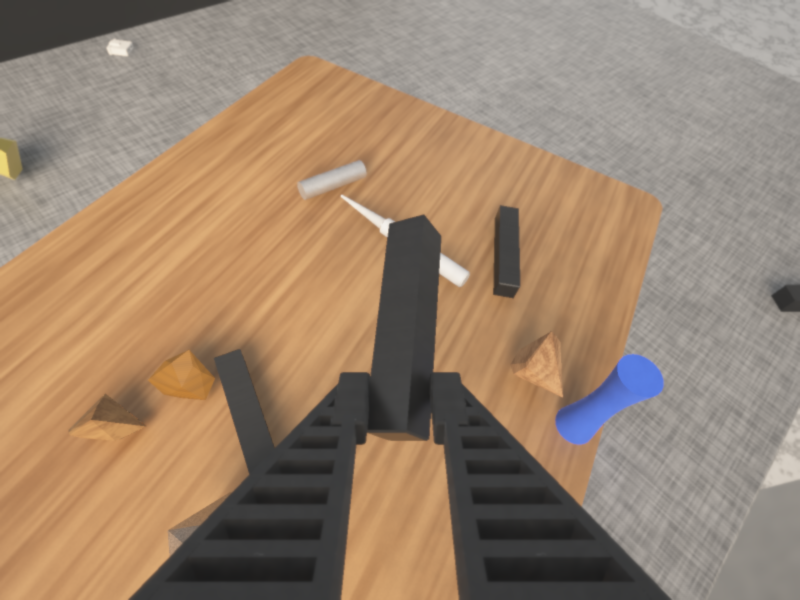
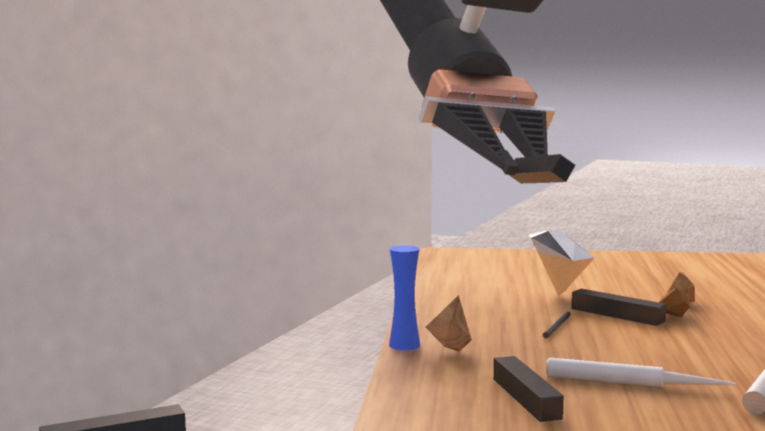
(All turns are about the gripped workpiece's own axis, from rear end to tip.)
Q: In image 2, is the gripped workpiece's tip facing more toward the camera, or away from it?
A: Toward
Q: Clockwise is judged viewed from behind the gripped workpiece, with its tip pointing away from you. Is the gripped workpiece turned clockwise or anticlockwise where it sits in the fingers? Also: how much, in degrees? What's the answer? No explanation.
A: Anticlockwise, 30°
